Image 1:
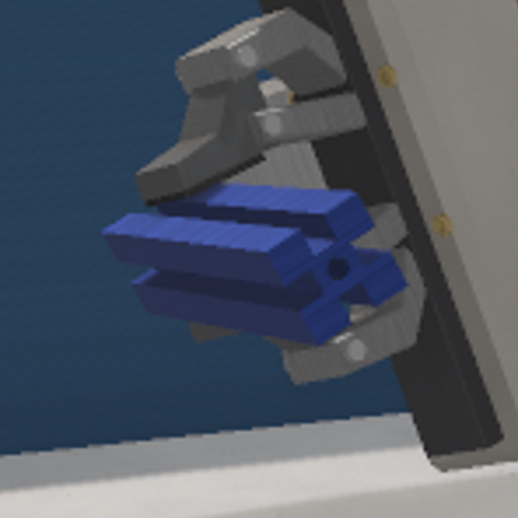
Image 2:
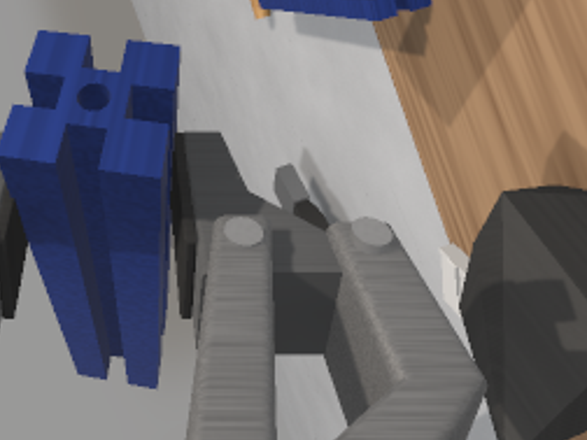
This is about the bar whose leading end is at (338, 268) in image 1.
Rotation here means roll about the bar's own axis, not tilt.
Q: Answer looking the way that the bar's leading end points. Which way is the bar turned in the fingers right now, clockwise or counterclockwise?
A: Clockwise
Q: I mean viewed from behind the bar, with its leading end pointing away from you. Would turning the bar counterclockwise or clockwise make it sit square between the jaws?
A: Counterclockwise
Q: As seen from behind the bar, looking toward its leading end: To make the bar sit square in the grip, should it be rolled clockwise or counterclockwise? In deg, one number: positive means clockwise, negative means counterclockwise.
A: -10
